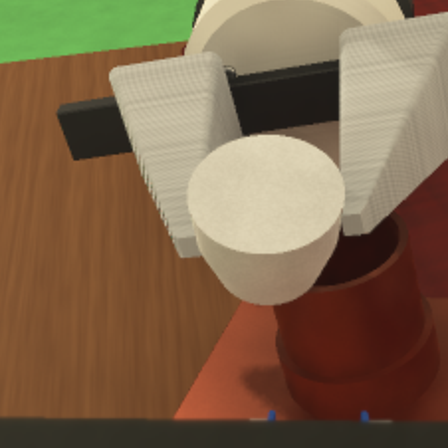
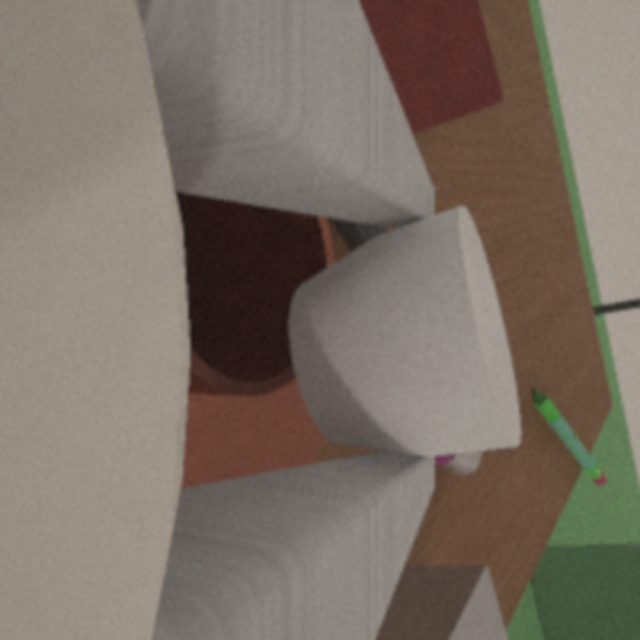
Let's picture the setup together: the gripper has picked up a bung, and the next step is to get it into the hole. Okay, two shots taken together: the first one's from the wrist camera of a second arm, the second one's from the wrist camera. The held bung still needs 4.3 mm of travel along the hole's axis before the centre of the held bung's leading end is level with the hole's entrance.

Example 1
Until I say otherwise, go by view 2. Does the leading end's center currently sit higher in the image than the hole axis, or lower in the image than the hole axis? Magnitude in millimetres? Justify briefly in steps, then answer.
Leading end at (326, 363), hole at (256, 263)
Gap along the axis ≈ 4.3 mm
Pushed straight in, it lands at (302, 362)
Its miss has a component of 99.6 px toward the bottom of the picture
Scale that way ≈ 7.06 px/mm
Offset = 99.6 / 7.06 = 14.1 mm
Final answer: 14.1 mm lower

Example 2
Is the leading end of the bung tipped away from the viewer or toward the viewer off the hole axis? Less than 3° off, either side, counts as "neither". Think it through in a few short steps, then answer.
If it were straight, the bung would be seen about 53° from end-on
It's seen about 70° from end-on
Its tail end leans 70 - 53 = 17° away from the viewer, so its leading end points toward the viewer
Final answer: Toward

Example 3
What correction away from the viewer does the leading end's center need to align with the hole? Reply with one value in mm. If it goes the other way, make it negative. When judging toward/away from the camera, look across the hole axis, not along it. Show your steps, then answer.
View 2: leading end at (326, 363), hole at (256, 263)
View 1: leading end at (268, 262), hole at (333, 243)
Let g be the gap along the axis, d the offset away from view 2's camera, and s the offset downward in view 2
s ≈ 14.1 mm
In view 2 it looks 8.6 mm out along the axis: 0.74 g + 0.67 d - 0.07 s = 8.6
In view 1 it looks -0.6 mm out along the axis: 0.82 g - 0.56 d + 0.09 s = -0.6
Solving: g = 4.3 mm, d = 9.6 mm
Final answer: -9.6

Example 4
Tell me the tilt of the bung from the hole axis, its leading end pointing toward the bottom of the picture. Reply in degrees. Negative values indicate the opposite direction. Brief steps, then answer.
Leading end at (326, 363)
20 mm back along its center line: (459, 332)
If it were straight, that would be at (449, 366)
The difference has a component of 31.3 px toward the top of the picture
At about 7.37 px/mm, that's 31.3 / 7.37 = 4.2 mm
Its tail end leans asin(4.2 / 20) = 12° that way, so its leading end points toward the bottom of the picture
Final answer: 12
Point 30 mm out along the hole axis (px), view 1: (307, 136)
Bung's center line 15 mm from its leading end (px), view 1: (267, 220)
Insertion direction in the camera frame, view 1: [0.20, 0.86, 0.46]
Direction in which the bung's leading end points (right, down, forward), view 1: [-0.01, 0.71, 0.70]
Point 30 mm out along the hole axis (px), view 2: (455, 251)
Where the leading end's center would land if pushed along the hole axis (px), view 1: (273, 276)

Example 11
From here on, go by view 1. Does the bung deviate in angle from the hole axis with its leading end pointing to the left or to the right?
Left
